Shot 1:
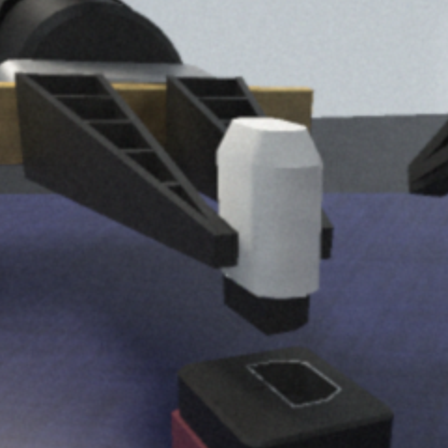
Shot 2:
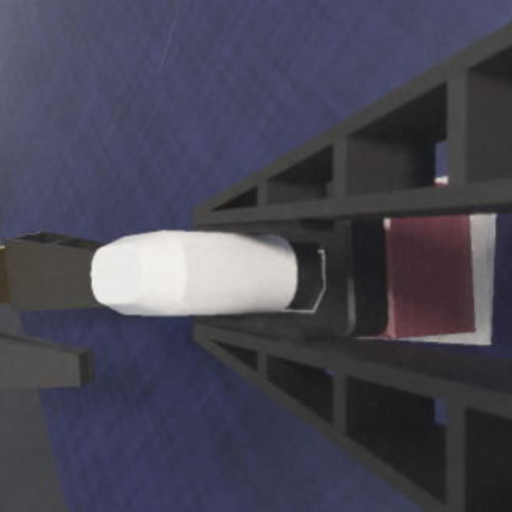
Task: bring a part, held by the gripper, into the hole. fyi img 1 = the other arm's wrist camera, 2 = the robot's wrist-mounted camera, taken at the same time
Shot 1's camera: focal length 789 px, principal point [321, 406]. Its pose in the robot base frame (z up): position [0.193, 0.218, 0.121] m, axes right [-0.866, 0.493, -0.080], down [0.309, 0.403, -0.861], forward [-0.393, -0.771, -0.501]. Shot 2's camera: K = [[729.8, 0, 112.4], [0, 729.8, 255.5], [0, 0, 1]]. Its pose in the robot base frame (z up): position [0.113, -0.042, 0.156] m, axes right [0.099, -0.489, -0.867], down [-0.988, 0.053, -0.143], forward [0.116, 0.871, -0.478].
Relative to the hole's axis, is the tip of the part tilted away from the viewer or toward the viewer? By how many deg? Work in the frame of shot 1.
away, 0.5 degrees

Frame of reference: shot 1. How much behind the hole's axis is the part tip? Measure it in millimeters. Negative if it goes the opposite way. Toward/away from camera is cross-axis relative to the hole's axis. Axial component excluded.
9

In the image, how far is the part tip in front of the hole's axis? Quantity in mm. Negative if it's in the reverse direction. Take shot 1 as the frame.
-9
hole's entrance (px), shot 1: [296, 380]
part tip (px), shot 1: [268, 315]
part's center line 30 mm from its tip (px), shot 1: [268, 174]
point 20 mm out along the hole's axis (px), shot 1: [298, 290]
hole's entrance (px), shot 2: [287, 282]
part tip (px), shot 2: [282, 275]
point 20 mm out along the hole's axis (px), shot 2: [216, 284]
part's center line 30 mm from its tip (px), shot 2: [159, 274]
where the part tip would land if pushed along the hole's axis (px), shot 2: [322, 274]
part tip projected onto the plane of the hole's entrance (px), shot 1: [267, 363]

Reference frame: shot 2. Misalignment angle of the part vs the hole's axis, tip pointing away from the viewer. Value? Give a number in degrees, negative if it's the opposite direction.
-0.1
